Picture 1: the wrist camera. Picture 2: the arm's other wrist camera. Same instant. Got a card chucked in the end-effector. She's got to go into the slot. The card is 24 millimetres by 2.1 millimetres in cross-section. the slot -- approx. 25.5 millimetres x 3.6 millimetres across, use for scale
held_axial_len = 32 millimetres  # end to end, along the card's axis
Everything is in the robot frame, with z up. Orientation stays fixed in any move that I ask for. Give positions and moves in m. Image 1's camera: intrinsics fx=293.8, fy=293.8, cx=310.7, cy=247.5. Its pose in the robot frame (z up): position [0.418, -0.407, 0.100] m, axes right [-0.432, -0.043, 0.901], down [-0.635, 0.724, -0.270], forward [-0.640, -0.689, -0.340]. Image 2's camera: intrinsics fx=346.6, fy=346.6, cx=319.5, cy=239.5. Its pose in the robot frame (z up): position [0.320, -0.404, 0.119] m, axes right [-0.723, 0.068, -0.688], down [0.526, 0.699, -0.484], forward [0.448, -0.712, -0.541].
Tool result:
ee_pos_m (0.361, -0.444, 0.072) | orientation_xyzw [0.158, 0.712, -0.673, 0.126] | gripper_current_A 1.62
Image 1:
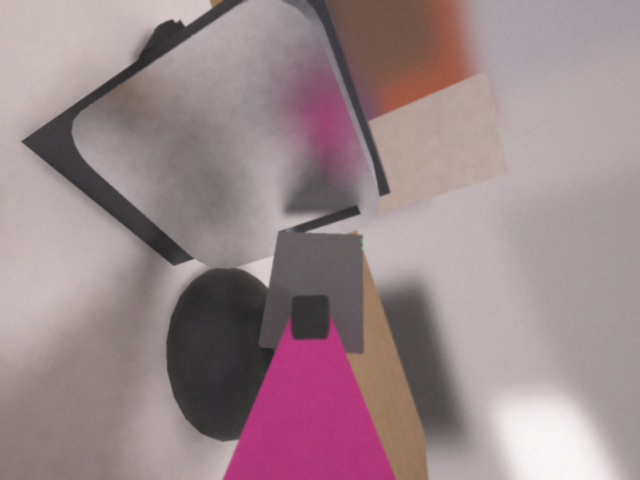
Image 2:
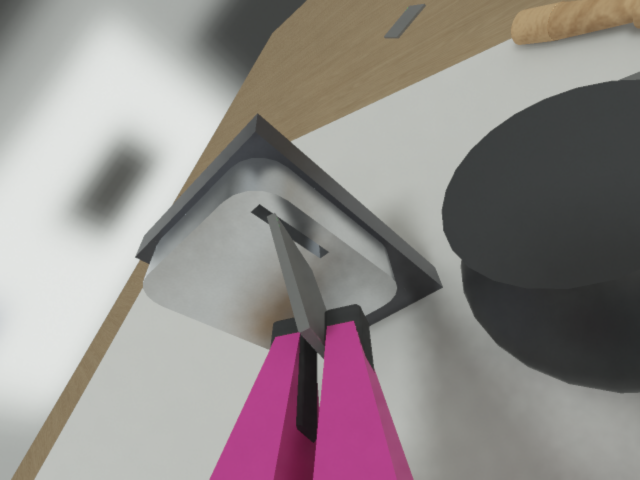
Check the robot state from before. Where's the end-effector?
(0.361, -0.444, 0.072)
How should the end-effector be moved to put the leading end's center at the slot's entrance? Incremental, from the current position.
(0.000, -0.005, -0.001)
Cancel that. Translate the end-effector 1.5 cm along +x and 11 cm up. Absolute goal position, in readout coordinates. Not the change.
(0.376, -0.444, 0.182)
